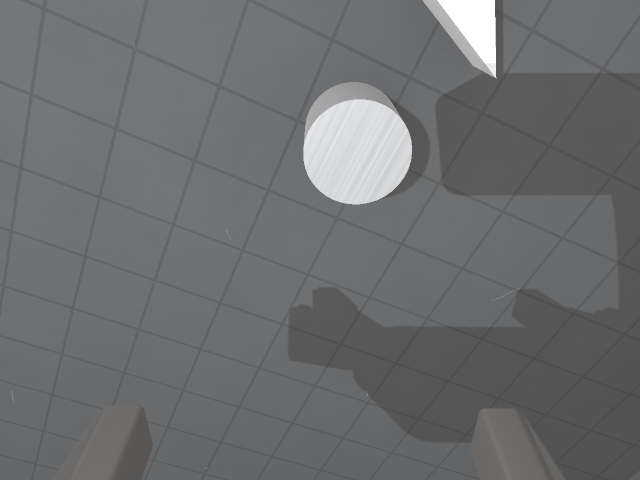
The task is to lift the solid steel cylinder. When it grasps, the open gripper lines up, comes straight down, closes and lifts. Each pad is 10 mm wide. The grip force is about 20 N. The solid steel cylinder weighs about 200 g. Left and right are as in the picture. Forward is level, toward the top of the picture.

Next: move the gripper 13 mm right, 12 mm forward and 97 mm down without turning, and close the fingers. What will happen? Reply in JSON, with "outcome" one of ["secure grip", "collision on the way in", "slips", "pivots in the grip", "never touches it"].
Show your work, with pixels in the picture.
Open fingertips: [260, 184] and [436, 186]
Their height above the table: 9 mm
Way in: clear.
The fingers overlap it by 18 mm from their tips.
They meet a corner or a slope.
That's too steep for friction to hold.
Answer: {"outcome": "slips"}

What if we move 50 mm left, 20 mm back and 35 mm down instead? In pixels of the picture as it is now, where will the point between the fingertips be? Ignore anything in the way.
[140, 374]

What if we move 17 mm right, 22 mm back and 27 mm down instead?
[374, 400]

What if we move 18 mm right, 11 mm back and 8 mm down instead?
[390, 430]

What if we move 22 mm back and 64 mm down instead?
[314, 316]
